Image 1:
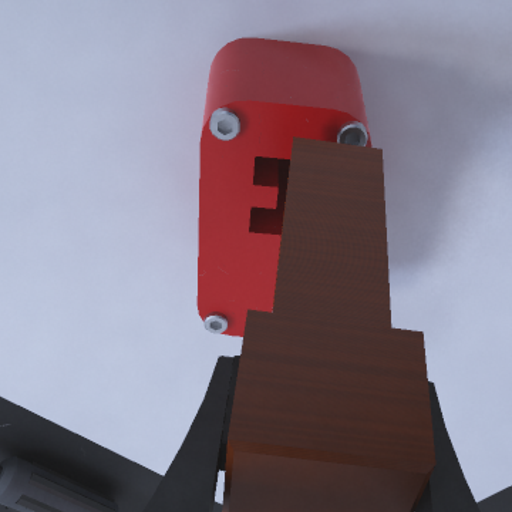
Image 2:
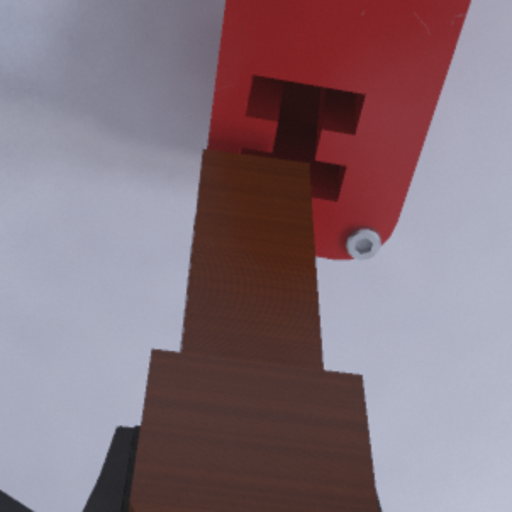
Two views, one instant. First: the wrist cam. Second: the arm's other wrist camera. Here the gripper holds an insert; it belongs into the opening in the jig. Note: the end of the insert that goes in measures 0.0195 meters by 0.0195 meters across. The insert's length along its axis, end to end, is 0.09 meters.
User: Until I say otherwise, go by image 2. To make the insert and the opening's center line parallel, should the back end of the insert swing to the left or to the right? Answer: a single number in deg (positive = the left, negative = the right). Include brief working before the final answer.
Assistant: Leading end at [247, 203]
50 mm back along its center line: [242, 374]
If it were straight, that would be at [217, 371]
The difference has a component of 25.7 px to the right
At about 6.61 px/mm, that's 25.7 / 6.61 = 3.9 mm
Its back end leans asin(3.9 / 50) = 4° that way, so its leading end points to the left
Answer: 4

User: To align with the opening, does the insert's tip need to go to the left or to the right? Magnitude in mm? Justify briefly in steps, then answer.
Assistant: Leading end at [247, 203], opening at [296, 141]
Gap along the axis ≈ 7.4 mm
Pushed straight in, it lands at [250, 184]
Its miss has a component of 38.9 px to the left
Scale that way ≈ 5.2 px/mm
Offset = 38.9 / 5.2 = 7.5 mm
Answer: Right, 7.5 mm

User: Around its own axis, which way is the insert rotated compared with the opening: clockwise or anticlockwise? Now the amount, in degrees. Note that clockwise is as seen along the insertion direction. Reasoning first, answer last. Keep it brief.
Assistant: Across its leading end, its midline runs from [200, 197] to [294, 209]
Matched to the opening, that would run from [200, 197] to [294, 209]
So it's rolled about 0°
Answer: 0°

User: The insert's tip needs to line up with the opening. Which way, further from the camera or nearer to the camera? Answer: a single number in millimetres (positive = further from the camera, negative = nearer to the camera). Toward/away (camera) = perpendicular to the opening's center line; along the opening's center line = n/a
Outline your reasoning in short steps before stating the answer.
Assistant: Image 2: leading end at [247, 203], opening at [296, 141]
Image 1: leading end at [330, 181], opening at [294, 199]
Let g be the gap along the axis, d the offset away from image 2's camera, and s the offset to the right in image 2
s ≈ -7.5 mm
In image 2 it looks 11.4 mm out along the axis: 0.42 g + 0.91 d + 0.05 s = 11.4
In image 1 it looks -3.5 mm out along the axis: 0.53 g - 0.84 d - 0.1 s = -3.5
Solving: g = 7.2 mm, d = 9.6 mm
Answer: -9.6

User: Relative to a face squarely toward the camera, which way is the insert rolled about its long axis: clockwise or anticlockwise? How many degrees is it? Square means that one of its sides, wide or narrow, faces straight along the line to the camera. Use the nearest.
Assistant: Clockwise, 8°
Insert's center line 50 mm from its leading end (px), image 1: [324, 328]
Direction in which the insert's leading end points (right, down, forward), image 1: [0.07, -0.76, 0.65]
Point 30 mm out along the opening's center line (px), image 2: [287, 225]
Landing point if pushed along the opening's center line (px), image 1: [329, 165]
